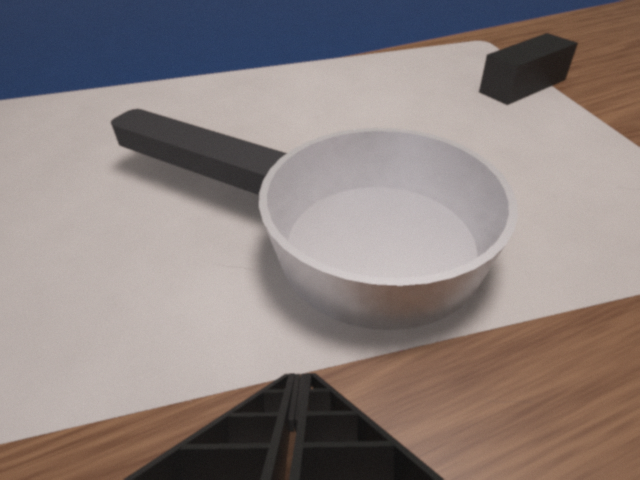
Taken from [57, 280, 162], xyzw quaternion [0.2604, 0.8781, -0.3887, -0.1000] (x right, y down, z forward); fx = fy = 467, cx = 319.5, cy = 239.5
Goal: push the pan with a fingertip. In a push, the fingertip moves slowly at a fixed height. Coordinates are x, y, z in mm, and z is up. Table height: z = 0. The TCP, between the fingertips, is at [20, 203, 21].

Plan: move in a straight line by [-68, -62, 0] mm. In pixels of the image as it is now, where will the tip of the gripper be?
[356, 210]

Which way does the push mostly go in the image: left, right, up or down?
up

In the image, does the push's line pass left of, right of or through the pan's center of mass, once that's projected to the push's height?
Through it

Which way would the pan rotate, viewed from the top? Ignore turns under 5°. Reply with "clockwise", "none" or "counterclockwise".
none

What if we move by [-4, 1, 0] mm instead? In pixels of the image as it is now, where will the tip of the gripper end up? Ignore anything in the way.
[312, 373]
